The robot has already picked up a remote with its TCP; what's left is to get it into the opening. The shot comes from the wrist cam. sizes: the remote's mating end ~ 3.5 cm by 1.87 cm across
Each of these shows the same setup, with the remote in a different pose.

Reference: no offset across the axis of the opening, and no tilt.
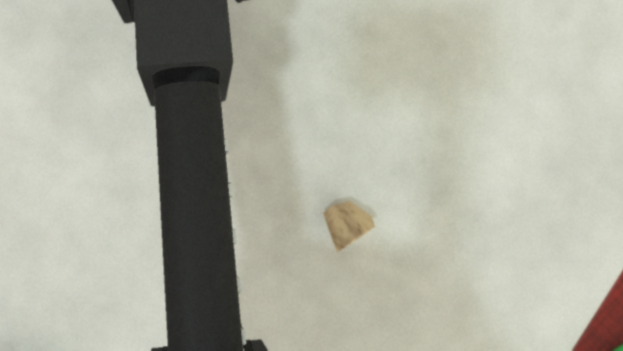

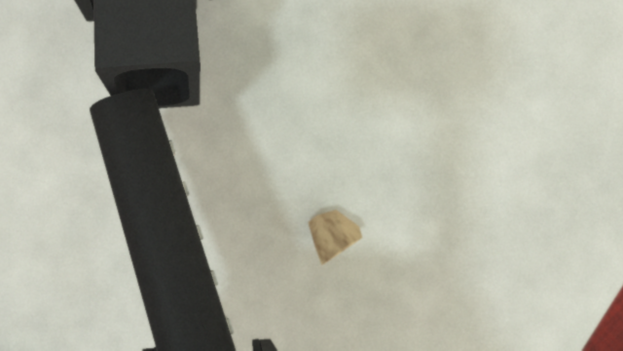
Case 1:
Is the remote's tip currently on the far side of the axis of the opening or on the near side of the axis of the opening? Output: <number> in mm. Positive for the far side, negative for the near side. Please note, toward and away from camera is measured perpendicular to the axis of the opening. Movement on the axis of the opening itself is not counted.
12

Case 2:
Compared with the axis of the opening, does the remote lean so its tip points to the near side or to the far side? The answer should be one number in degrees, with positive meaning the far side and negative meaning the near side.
2

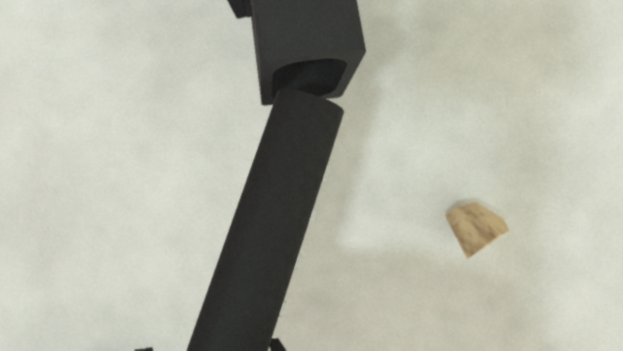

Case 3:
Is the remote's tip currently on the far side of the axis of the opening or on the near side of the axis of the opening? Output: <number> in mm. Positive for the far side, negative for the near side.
6

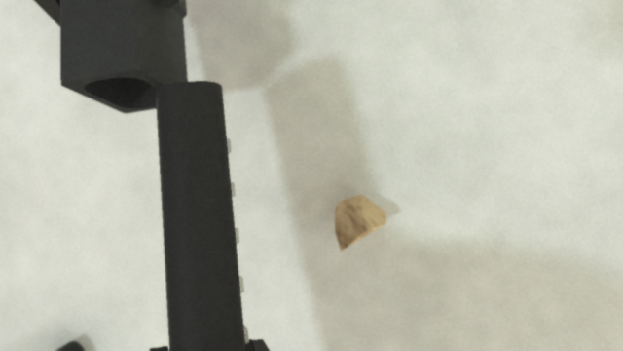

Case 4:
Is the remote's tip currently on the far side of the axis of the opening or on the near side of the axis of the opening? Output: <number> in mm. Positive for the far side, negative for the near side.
-9

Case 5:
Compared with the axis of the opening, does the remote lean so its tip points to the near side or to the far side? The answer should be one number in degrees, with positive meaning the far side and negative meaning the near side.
0

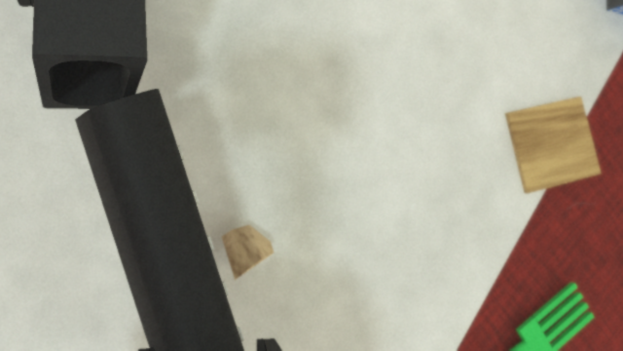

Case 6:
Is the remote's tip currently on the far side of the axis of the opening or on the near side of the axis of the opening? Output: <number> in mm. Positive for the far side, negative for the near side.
0

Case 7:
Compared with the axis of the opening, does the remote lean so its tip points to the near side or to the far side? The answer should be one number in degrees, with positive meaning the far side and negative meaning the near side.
-13

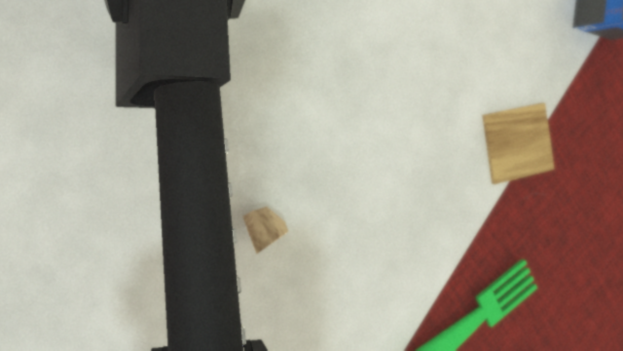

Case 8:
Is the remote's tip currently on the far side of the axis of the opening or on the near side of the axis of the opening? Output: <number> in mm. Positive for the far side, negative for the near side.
-2

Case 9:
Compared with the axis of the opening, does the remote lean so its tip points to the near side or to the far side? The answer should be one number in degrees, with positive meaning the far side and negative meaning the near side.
3
